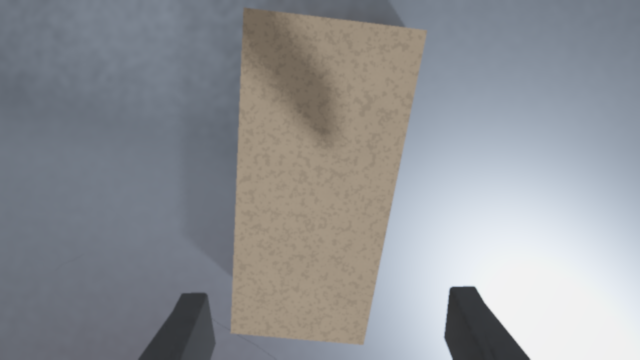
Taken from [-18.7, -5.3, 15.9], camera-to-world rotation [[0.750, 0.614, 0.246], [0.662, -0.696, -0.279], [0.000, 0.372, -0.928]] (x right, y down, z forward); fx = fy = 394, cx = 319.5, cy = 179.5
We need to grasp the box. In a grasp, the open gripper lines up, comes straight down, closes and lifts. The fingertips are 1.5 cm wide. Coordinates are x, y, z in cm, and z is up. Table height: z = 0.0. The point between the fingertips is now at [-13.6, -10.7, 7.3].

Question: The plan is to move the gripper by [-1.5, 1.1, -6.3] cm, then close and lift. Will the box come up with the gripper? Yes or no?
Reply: Yes
